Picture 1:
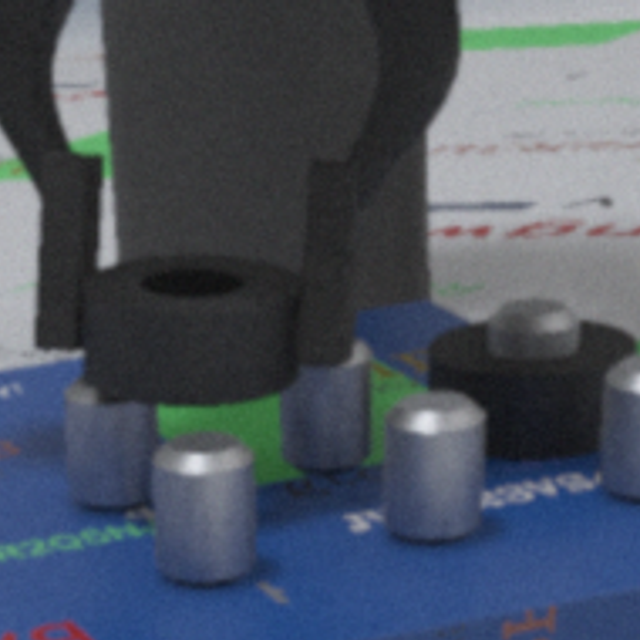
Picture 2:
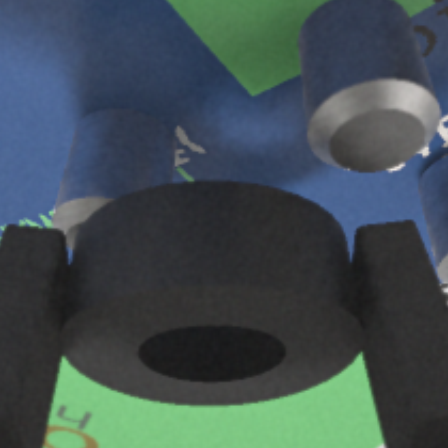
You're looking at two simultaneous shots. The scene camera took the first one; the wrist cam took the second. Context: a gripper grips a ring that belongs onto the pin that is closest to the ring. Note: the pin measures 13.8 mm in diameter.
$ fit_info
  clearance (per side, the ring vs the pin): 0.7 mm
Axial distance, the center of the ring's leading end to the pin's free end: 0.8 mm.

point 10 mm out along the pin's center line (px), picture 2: [94, 313]
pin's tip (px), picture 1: [110, 377]
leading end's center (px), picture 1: [190, 374]
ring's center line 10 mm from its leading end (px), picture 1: [192, 306]
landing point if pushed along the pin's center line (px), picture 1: [190, 380]
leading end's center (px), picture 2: [210, 259]
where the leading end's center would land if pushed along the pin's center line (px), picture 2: [210, 253]
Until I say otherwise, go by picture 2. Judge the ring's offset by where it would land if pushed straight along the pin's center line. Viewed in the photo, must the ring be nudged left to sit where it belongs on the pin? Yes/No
Yes
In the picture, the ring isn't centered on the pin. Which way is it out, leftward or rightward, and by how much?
Rightward, 12.0 mm
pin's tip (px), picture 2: [106, 244]
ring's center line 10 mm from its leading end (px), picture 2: [211, 330]
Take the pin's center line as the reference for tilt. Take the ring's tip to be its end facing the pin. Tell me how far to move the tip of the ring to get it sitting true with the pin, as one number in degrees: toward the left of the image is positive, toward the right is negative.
-3°
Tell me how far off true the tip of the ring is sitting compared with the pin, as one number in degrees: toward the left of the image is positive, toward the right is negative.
3°
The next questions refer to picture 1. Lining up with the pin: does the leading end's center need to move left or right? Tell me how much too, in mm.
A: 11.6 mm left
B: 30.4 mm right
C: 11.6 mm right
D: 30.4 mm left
A
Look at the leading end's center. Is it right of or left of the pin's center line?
right
